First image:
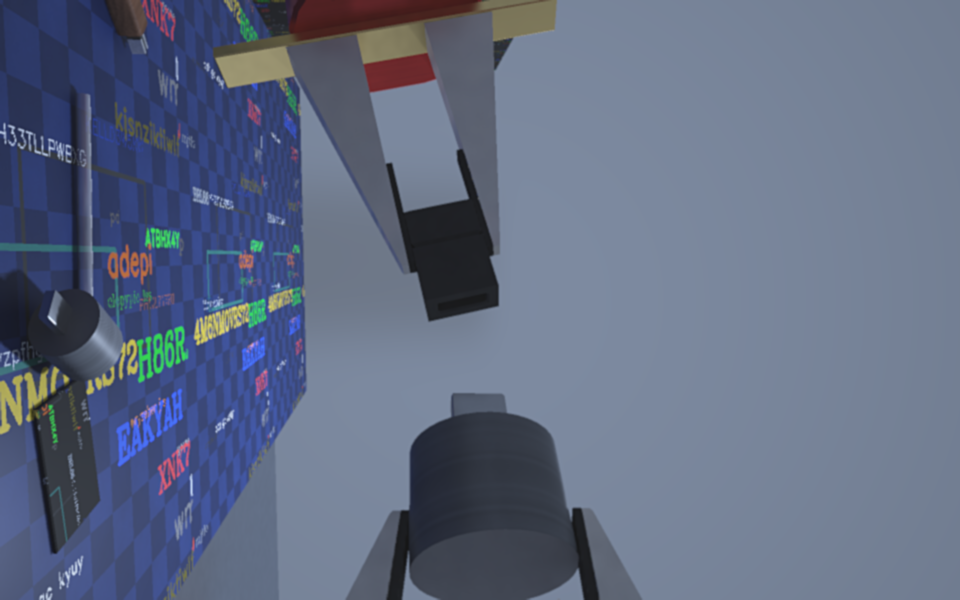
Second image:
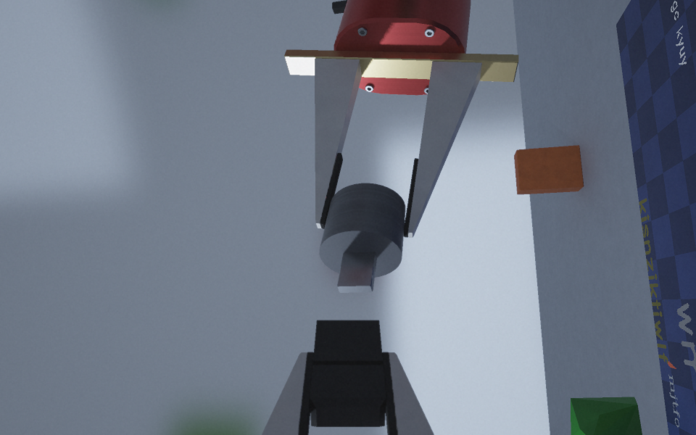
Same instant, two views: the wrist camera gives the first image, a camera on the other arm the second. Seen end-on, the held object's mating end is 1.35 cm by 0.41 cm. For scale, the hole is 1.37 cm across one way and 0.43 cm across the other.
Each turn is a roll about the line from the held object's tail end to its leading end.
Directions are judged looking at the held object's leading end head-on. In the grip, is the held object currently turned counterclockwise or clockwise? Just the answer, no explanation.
Counterclockwise
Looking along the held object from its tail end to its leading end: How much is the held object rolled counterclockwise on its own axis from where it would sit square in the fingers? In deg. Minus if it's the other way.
-8
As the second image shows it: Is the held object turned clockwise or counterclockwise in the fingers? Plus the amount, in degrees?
Counterclockwise, 8°
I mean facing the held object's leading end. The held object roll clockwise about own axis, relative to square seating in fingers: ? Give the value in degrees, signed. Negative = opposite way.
-8
